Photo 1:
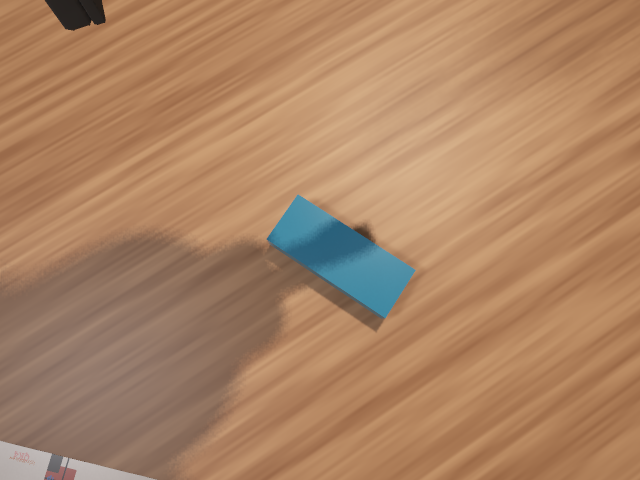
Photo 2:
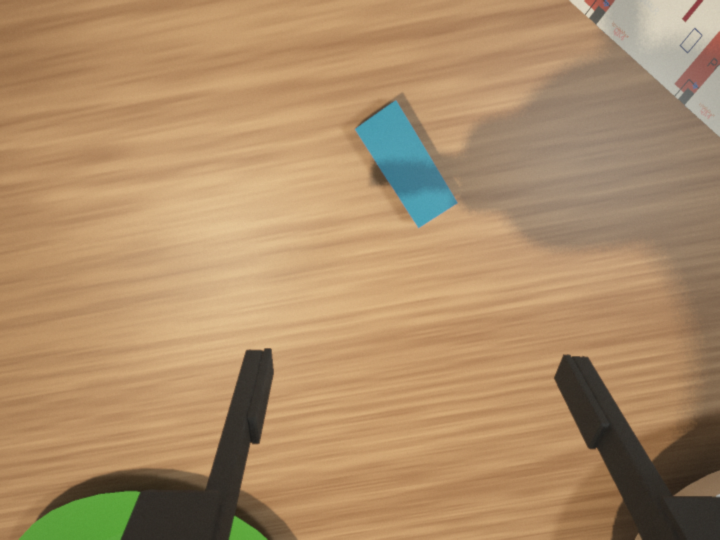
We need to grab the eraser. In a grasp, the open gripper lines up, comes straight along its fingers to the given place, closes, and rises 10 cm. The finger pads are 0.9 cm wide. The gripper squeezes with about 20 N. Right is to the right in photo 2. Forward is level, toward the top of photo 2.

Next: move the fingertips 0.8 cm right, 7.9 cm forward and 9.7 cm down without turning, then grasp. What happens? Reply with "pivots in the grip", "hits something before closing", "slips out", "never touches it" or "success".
never touches it
